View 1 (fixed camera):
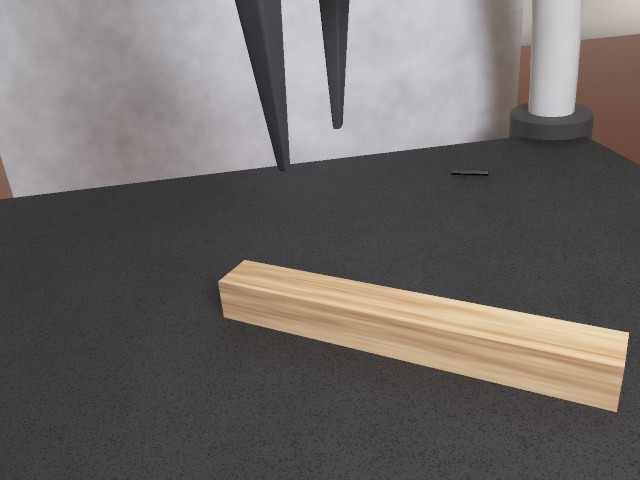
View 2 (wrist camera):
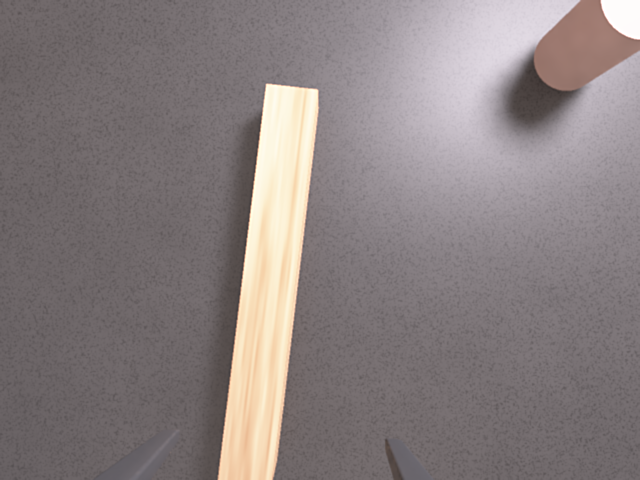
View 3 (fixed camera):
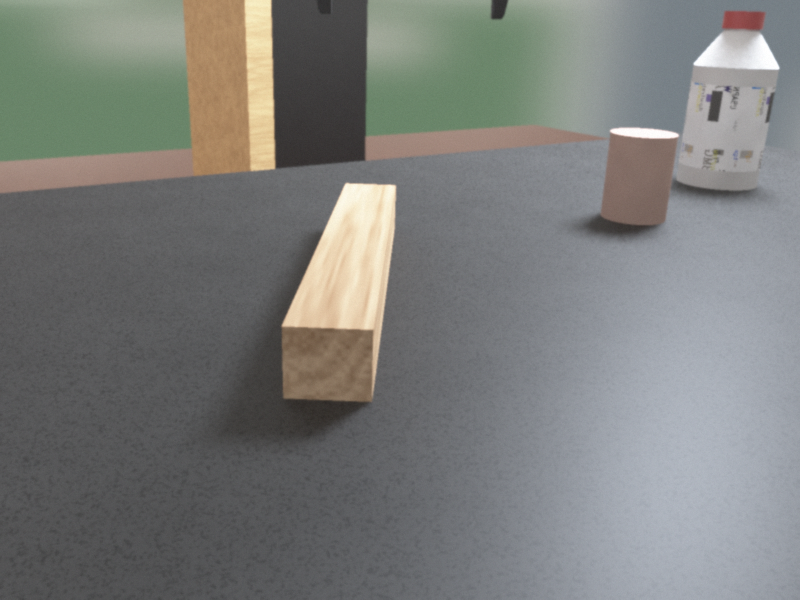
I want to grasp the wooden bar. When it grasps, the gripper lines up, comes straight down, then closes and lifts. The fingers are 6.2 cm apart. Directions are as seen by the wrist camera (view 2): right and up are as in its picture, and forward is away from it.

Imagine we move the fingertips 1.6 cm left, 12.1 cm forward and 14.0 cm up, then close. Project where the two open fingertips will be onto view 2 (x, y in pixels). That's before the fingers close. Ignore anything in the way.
(229, 115) and (324, 118)

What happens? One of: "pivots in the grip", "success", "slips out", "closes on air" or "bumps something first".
success
